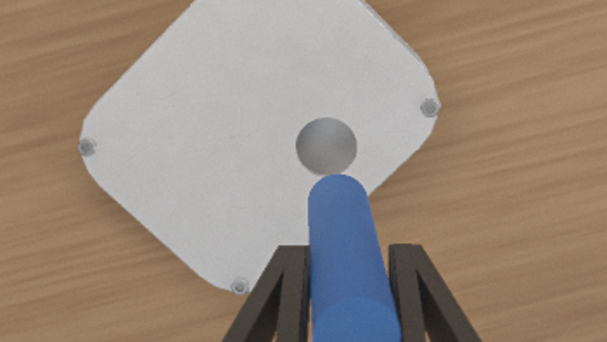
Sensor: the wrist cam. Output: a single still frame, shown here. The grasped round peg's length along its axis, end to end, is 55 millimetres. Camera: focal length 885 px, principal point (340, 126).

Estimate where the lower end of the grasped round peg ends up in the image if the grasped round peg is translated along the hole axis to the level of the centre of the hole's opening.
(339, 151)
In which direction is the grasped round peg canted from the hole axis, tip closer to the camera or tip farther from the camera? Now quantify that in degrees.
Farther, 1 degree
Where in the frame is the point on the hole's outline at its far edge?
(324, 177)
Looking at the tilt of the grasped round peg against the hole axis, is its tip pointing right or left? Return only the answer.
Left
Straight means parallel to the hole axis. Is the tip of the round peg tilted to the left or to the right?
The tip is tilted to the left.
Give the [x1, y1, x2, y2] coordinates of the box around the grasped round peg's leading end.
[307, 174, 368, 231]
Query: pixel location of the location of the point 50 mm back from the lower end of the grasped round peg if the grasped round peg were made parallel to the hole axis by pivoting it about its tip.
(335, 323)
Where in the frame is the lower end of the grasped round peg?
(337, 202)
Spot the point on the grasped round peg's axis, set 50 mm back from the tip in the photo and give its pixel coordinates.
(354, 321)
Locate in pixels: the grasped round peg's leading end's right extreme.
(368, 203)
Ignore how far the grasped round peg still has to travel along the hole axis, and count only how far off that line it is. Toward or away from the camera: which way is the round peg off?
Away from the camera
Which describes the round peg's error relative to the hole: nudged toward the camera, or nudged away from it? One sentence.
It's nudged away from the camera.
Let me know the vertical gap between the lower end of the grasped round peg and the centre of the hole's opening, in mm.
35.8 mm
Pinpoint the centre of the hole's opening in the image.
(326, 147)
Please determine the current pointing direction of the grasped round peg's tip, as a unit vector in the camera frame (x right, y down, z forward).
[-0.05, -0.24, 0.97]
